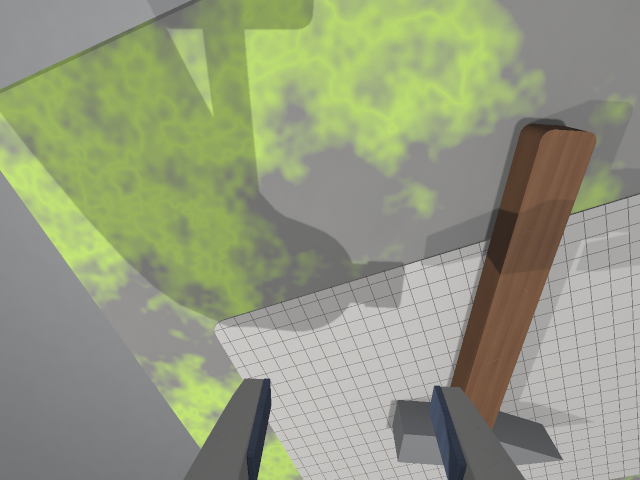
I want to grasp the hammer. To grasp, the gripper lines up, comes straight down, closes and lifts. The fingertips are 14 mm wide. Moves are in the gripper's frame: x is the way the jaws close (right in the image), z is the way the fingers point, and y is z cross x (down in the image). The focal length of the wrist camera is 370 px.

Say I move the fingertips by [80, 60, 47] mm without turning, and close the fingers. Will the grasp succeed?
No

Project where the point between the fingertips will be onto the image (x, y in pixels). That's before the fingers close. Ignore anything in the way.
[484, 412]

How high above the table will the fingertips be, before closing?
23 mm

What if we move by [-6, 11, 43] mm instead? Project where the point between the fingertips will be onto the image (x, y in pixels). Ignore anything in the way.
[333, 342]

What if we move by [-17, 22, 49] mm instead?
[311, 350]
